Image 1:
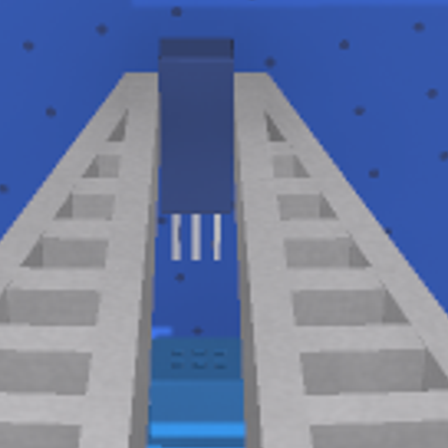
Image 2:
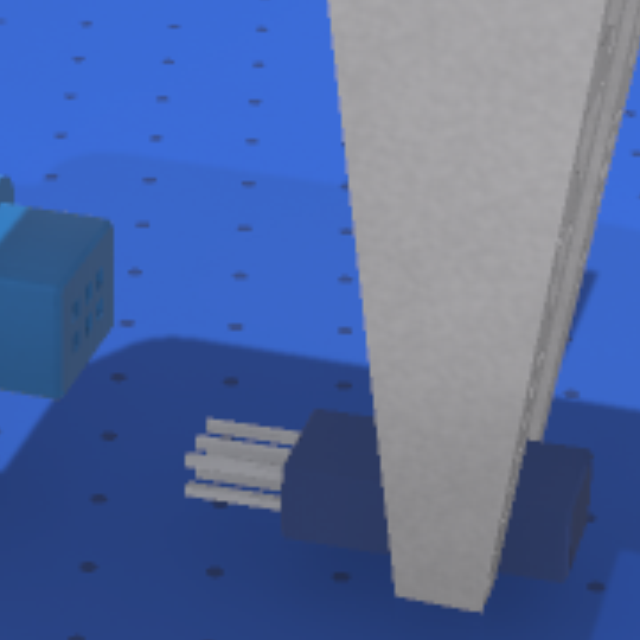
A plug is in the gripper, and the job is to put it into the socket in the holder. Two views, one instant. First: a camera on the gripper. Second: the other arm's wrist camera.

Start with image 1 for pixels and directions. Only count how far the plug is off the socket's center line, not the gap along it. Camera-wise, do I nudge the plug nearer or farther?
nearer
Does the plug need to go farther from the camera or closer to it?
Closer to the camera, by 11.2 mm.
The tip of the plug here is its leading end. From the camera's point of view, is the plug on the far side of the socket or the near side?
The far side
